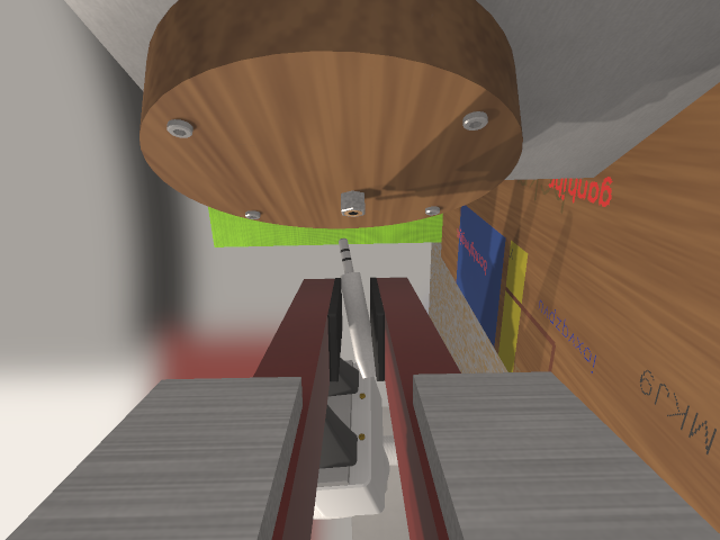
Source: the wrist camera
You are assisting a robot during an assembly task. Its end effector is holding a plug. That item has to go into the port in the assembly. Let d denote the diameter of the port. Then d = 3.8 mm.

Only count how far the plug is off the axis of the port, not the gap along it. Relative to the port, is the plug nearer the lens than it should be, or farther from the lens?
Farther
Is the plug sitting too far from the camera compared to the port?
Yes
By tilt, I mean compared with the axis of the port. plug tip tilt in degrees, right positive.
-10
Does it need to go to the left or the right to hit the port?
right
